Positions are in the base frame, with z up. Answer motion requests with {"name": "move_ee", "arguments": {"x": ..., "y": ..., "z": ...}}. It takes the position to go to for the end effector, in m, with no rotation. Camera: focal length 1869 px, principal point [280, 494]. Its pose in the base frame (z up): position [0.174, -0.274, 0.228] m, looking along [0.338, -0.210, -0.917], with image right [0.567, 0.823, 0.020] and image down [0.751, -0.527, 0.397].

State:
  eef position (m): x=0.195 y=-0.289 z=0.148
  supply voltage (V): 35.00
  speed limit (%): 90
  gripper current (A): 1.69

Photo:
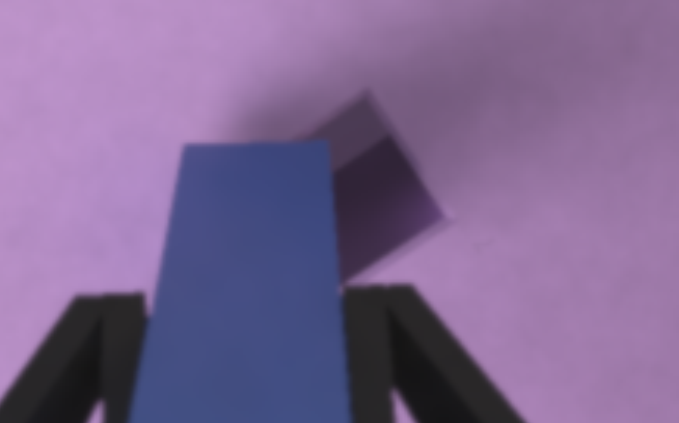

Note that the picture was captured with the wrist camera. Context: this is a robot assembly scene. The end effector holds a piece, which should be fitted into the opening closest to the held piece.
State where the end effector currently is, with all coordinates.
x=0.195 y=-0.289 z=0.148
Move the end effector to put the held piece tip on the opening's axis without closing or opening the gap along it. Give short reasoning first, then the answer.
Now at x=0.195 y=-0.289 z=0.148
Move by x=0.003 y=0.004 z=0.000
x: 0.195 + 0.003 = 0.198
y: -0.289 + 0.004 = -0.285
z: 0.148 + 0.000 = 0.148
Final answer: {"name": "move_ee", "arguments": {"x": 0.198, "y": -0.285, "z": 0.148}}
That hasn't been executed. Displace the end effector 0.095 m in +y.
{"name": "move_ee", "arguments": {"x": 0.195, "y": -0.194, "z": 0.148}}
